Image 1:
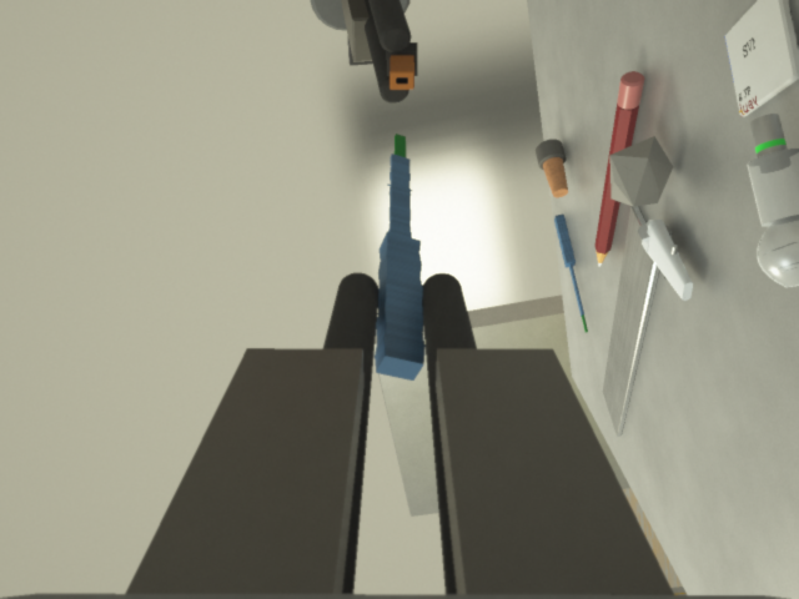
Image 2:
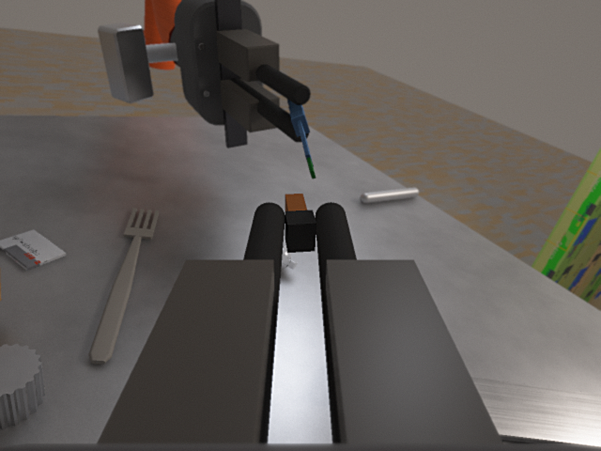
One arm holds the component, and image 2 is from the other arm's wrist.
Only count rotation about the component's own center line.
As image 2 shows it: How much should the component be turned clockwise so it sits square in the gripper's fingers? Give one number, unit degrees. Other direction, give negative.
20
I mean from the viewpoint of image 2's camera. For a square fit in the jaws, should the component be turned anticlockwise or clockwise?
Clockwise
